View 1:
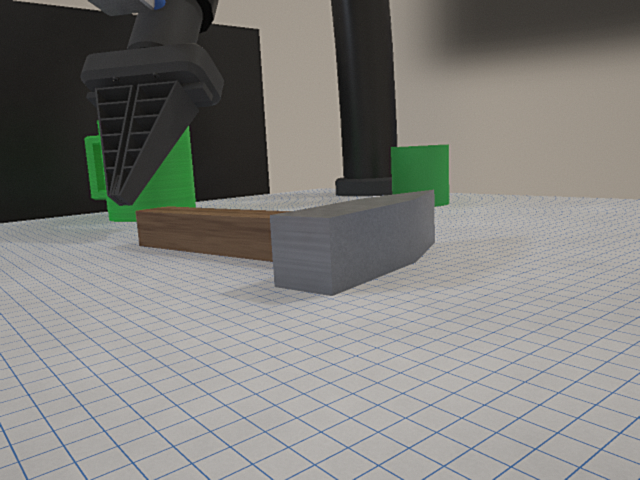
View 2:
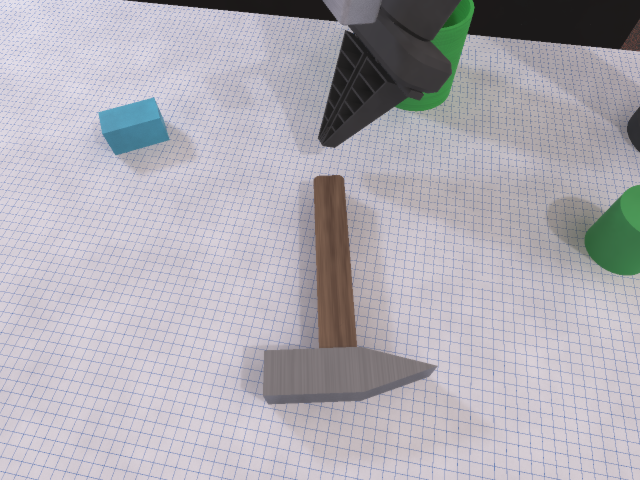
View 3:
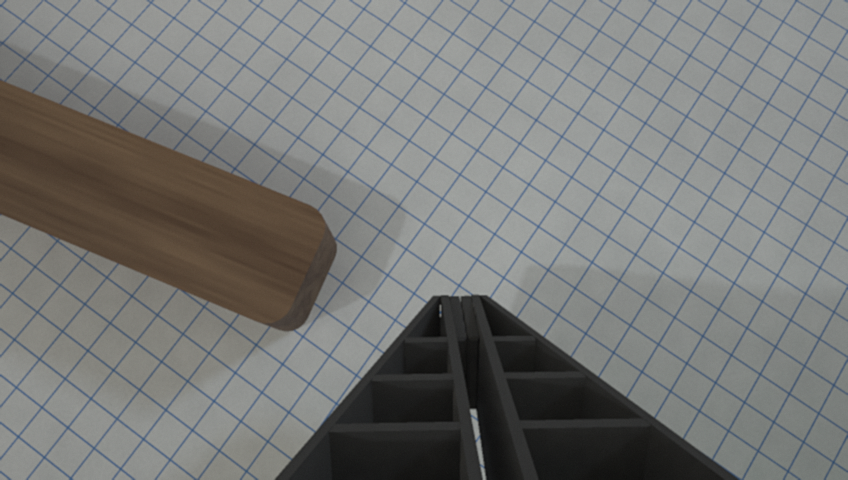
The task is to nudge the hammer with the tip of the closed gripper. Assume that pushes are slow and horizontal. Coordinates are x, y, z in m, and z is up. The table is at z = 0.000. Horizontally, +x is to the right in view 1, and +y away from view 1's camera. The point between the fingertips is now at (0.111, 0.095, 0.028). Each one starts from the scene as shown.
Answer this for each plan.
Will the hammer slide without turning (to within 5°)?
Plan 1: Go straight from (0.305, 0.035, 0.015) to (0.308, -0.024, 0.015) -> No
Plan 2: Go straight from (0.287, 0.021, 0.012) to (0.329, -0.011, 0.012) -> No
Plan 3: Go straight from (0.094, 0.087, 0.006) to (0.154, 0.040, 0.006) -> Yes
